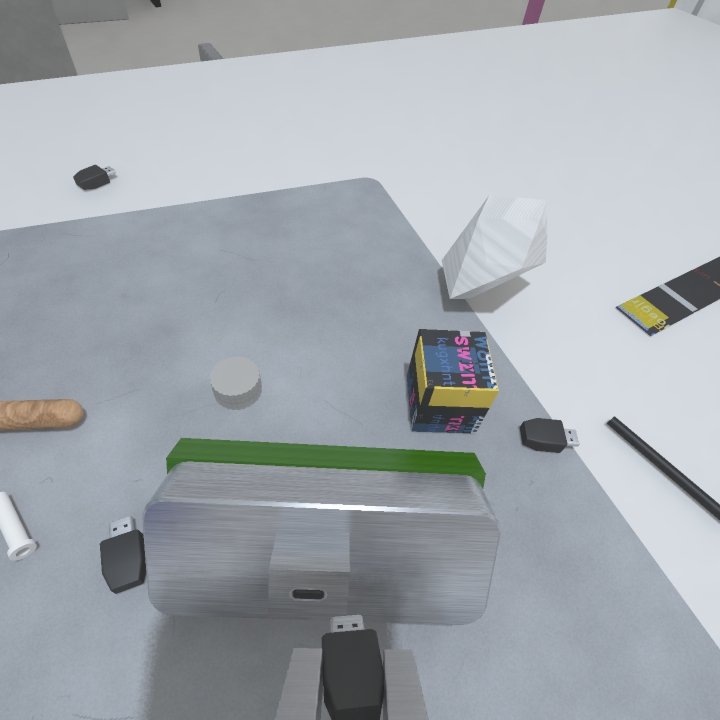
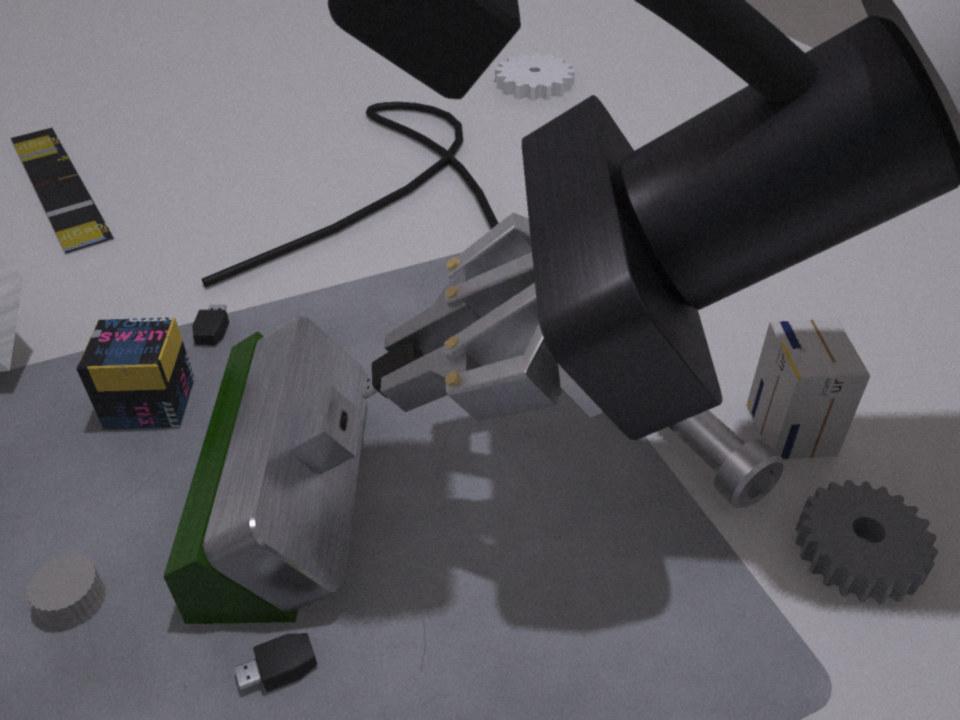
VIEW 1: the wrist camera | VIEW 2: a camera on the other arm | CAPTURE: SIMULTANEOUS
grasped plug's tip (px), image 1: [346, 618]
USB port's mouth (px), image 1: [308, 594]
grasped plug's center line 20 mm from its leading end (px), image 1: [355, 696]
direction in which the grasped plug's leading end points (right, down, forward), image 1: [-0.12, -0.30, 0.94]
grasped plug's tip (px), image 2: [363, 390]
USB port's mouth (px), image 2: [343, 420]
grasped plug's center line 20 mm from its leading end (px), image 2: [408, 362]
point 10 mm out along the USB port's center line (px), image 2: [366, 408]
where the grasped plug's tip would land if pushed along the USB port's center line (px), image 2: [346, 399]
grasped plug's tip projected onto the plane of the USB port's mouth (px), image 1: [346, 595]
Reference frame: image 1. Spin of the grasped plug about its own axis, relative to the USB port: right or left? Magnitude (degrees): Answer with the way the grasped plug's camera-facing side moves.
left, 3 degrees
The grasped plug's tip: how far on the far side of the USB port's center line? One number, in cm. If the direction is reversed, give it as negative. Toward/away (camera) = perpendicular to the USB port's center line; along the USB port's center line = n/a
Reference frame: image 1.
0.00
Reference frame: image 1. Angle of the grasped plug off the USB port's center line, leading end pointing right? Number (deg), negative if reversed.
-5
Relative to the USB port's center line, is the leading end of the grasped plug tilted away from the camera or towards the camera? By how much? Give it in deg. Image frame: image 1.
0 degrees
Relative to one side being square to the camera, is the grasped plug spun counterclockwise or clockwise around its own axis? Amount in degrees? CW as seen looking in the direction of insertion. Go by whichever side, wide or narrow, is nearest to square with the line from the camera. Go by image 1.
clockwise, 6 degrees
